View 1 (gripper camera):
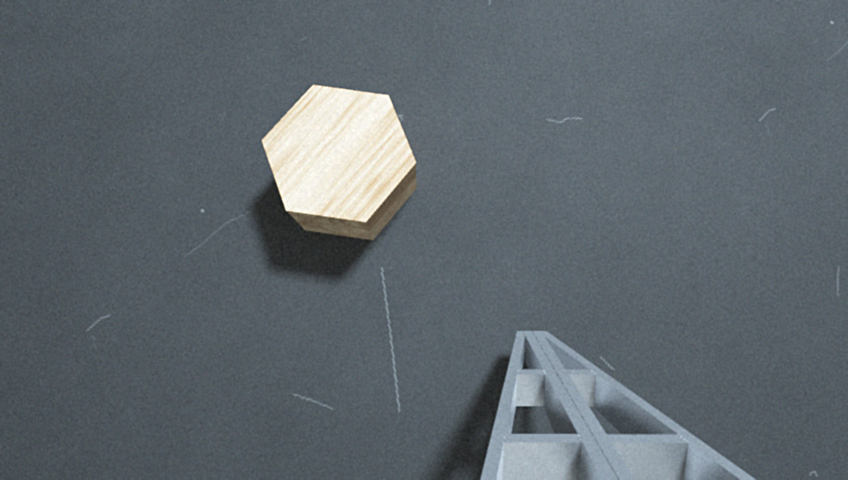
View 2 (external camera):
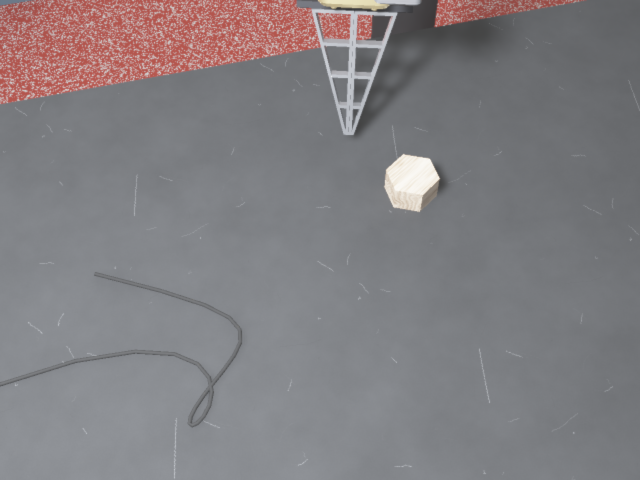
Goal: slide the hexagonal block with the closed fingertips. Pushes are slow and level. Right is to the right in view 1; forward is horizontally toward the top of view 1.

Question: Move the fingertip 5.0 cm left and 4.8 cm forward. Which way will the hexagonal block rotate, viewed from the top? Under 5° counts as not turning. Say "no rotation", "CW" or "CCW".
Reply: no rotation
